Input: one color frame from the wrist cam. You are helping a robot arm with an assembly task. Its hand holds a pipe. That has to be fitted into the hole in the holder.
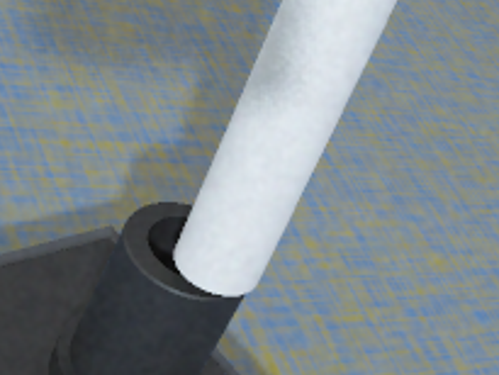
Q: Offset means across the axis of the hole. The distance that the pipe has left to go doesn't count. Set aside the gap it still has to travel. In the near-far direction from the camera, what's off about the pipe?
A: It's too near the camera.

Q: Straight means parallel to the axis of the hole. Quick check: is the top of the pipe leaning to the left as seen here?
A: Yes.

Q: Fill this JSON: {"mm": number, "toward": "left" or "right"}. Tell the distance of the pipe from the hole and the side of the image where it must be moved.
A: {"mm": 5, "toward": "left"}

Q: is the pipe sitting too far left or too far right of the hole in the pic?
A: too far right

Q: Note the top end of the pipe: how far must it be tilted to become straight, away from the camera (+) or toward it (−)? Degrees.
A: -2°

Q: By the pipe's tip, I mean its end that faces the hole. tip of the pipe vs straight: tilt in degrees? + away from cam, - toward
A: -2°
